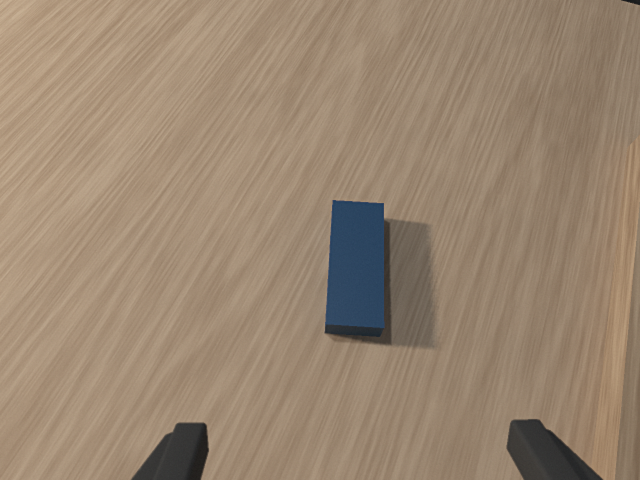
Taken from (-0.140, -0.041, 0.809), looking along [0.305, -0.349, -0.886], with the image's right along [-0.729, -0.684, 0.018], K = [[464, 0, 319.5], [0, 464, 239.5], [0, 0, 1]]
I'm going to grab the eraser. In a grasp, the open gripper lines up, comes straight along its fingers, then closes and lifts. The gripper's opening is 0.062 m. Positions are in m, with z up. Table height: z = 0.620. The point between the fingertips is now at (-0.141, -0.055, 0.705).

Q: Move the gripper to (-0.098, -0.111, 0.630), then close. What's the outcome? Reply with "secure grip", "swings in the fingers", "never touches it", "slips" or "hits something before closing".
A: secure grip

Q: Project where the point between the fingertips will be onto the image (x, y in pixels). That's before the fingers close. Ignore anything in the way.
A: (354, 270)

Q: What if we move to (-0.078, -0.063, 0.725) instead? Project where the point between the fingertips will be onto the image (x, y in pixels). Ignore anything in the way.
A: (173, 180)
